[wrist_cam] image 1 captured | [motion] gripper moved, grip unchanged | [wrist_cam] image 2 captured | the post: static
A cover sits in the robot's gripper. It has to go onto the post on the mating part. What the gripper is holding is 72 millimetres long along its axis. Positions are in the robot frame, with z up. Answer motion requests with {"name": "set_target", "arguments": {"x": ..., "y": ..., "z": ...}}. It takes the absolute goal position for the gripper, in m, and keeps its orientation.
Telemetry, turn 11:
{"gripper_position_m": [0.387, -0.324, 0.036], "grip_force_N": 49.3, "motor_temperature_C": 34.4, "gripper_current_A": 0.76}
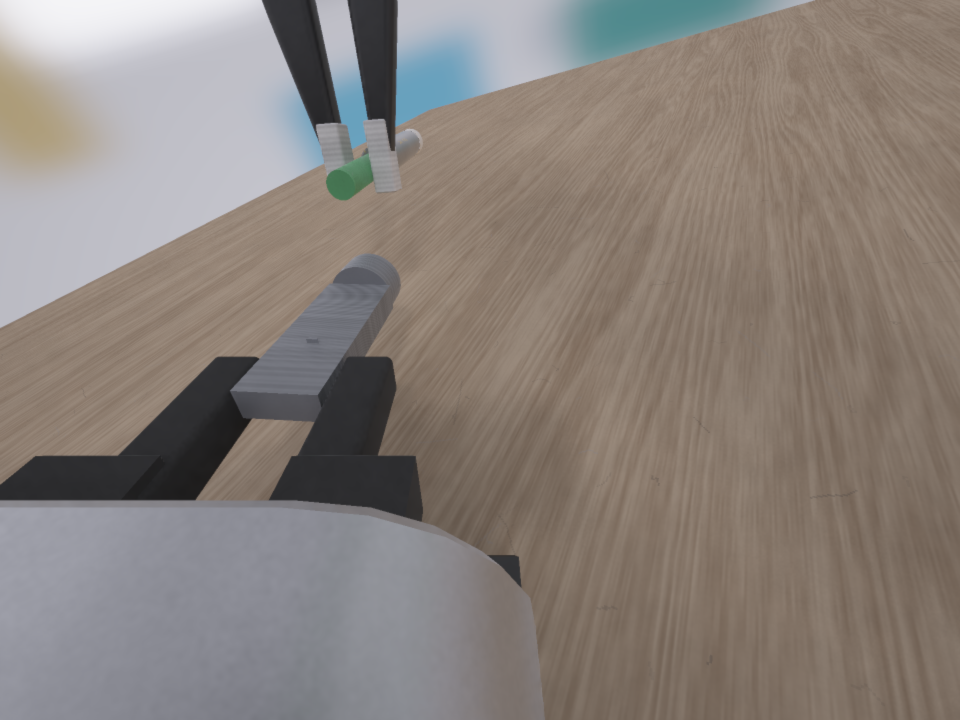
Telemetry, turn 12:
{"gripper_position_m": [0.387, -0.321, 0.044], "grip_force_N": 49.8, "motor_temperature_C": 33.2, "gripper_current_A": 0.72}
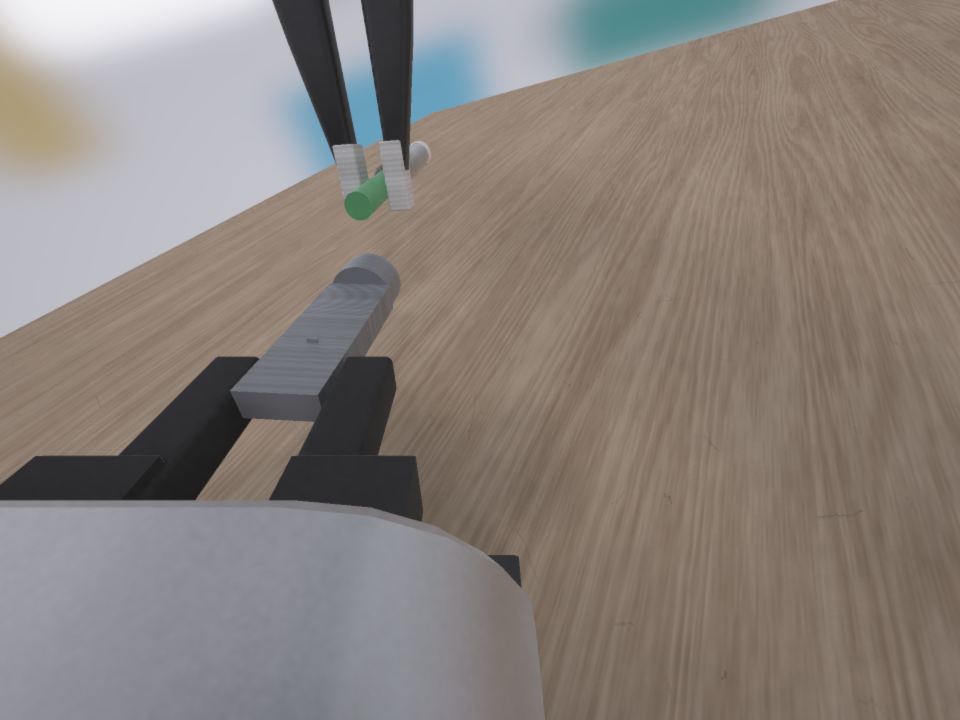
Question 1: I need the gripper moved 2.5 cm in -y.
{"name": "set_target", "arguments": {"x": 0.387, "y": -0.346, "z": 0.044}}

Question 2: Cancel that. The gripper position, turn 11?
[0.387, -0.324, 0.036]
